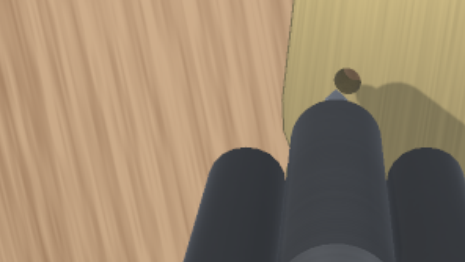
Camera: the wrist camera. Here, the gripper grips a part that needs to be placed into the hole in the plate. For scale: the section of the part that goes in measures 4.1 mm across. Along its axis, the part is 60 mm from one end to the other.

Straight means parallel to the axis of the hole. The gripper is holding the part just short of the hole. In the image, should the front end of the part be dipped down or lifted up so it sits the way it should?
down

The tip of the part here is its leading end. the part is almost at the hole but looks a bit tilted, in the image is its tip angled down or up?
its tip is angled up.

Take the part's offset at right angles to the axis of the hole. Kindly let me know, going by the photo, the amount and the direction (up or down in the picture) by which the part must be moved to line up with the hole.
Down, 1 mm

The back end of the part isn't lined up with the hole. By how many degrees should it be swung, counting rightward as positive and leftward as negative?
-13°
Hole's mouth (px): (347, 81)
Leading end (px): (336, 91)
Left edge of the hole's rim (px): (334, 80)
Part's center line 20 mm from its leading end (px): (336, 143)
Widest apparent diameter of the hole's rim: 28 px
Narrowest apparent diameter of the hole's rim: 25 px
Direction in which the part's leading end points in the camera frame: [0.00, -0.24, 0.97]
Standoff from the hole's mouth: 9 mm
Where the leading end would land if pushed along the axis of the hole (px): (347, 73)
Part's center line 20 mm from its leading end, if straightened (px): (304, 138)
